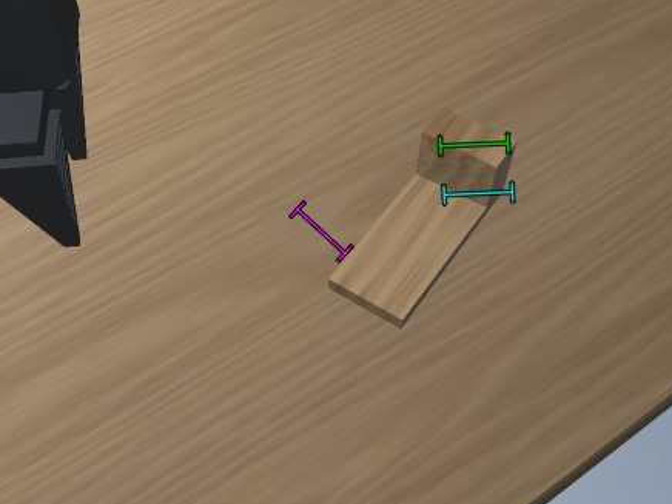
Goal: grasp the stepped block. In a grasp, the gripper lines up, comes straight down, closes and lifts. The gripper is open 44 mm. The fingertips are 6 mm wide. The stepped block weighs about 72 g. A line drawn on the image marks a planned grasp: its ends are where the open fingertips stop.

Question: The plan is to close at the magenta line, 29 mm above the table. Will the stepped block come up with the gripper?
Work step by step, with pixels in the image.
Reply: Open fingertips: (297, 209) and (345, 253)
Way in: clear.
Between the pads: nothing. They close 19 mm short of it.
Answer: No.
